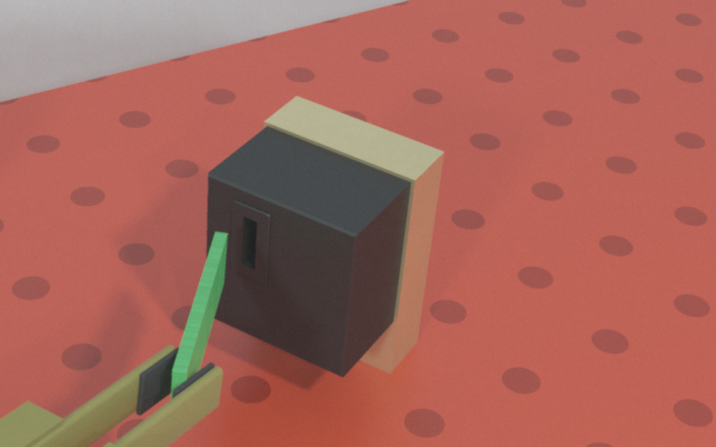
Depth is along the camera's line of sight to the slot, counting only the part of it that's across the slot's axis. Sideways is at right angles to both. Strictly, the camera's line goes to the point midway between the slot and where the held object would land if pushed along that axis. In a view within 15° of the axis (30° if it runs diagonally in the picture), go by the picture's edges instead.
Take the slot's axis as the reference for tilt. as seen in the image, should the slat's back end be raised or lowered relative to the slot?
it should be raised.

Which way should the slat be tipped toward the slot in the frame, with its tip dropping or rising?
dropping

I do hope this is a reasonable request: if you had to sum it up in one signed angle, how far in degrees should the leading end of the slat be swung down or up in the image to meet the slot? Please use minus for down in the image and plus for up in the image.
-16°

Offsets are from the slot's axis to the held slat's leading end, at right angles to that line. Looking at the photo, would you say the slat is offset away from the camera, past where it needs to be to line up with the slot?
No

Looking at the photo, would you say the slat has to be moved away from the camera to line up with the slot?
Yes

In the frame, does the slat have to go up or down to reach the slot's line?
It has to go down in the frame.

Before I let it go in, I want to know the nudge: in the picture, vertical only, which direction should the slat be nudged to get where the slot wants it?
Down

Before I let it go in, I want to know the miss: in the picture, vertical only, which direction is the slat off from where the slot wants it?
Up

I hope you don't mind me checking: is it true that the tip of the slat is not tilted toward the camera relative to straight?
Yes

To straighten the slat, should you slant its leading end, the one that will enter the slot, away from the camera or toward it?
toward

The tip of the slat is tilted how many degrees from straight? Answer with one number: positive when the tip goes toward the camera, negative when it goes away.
-22°
